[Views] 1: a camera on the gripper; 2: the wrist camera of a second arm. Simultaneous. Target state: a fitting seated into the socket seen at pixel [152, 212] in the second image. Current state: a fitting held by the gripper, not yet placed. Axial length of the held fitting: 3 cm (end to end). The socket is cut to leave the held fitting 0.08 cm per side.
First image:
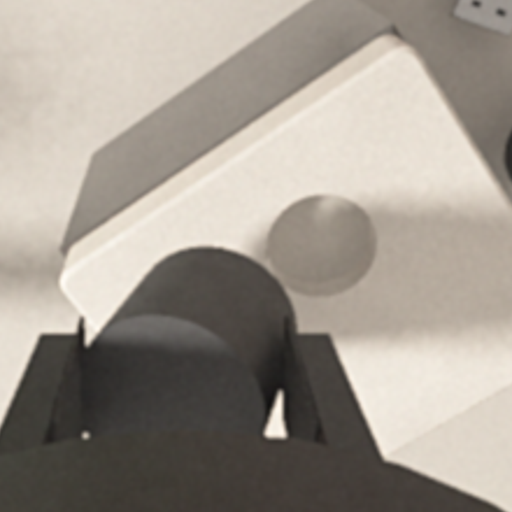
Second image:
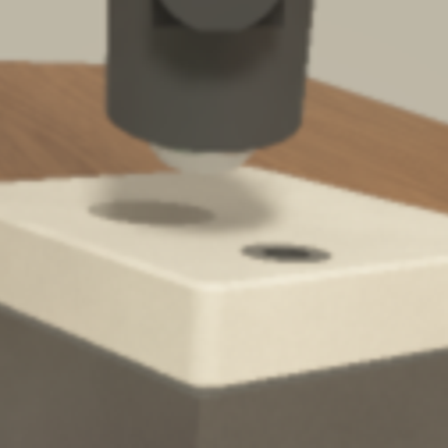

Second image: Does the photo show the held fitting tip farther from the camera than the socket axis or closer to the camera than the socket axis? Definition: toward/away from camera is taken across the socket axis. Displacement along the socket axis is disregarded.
closer

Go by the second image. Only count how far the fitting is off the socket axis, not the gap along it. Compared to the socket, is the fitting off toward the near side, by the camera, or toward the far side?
Toward the near side, 16.3 mm.

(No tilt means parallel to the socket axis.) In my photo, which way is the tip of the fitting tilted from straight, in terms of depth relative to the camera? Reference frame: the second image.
Away from the camera

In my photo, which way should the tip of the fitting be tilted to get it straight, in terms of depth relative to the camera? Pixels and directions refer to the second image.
Toward the camera

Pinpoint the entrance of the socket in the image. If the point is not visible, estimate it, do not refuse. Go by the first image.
[321, 246]

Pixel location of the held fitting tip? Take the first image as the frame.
[223, 307]

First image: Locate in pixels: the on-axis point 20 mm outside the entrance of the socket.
[341, 298]

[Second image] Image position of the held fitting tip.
[200, 154]

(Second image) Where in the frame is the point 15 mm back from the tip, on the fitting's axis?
[208, 43]

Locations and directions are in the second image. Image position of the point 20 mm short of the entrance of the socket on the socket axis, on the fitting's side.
[158, 68]

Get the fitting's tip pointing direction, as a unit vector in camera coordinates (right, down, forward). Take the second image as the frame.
[-0.07, 0.85, 0.53]

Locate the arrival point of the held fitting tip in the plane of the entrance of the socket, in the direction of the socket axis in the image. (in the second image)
[196, 237]

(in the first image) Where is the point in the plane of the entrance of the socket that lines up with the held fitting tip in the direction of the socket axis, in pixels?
[220, 279]

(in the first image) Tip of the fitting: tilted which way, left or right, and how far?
16° to the right

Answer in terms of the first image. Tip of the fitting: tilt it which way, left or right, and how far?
16° to the left
